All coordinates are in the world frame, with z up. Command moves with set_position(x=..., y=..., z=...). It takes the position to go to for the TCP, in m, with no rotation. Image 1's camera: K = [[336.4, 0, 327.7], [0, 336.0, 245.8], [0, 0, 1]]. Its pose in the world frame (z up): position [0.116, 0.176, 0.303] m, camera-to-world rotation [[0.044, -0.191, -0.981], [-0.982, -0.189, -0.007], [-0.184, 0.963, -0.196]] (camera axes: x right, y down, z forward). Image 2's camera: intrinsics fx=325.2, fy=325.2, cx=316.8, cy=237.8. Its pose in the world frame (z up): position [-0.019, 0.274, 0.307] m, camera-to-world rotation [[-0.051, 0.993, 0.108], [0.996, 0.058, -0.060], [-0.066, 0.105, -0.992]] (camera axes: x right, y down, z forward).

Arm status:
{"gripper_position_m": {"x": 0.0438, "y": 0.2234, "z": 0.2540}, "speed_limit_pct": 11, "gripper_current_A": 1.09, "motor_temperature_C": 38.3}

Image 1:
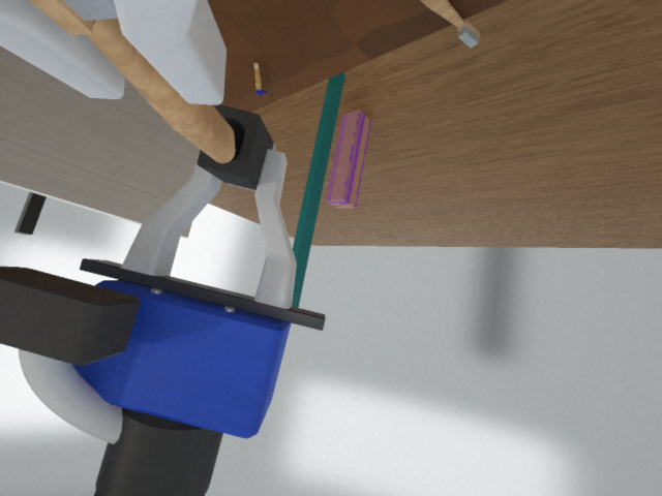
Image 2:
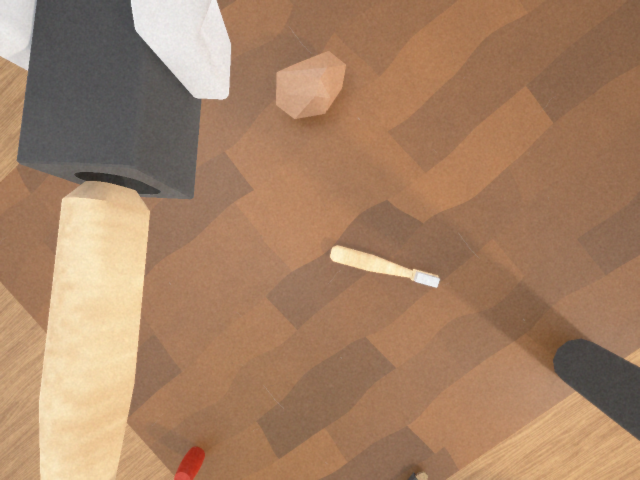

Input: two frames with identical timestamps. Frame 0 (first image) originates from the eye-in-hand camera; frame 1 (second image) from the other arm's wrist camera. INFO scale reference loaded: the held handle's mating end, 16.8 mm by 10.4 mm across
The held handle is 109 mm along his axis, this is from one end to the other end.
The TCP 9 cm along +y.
set_position(x=0.0438, y=0.3134, z=0.2540)
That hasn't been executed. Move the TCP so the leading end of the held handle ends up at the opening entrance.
set_position(x=0.0431, y=0.2231, z=0.2505)
